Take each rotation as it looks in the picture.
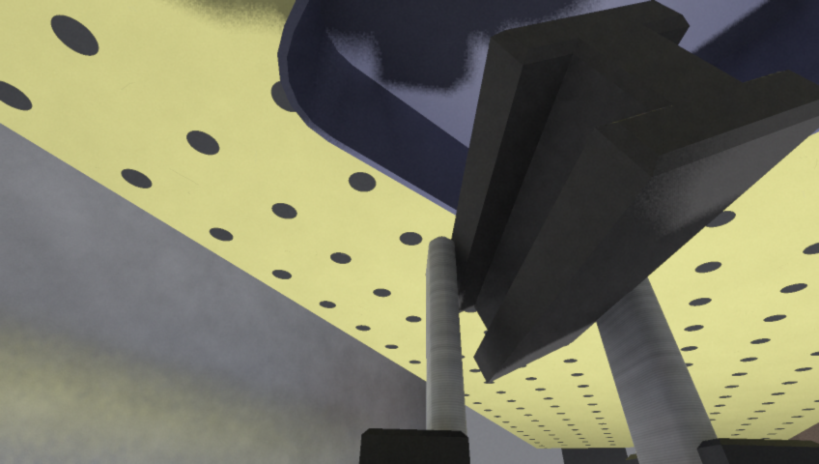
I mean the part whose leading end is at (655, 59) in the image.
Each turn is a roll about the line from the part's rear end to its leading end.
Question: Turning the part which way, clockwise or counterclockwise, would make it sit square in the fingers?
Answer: Clockwise
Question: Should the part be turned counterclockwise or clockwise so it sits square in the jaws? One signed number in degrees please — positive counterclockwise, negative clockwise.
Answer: -24.8
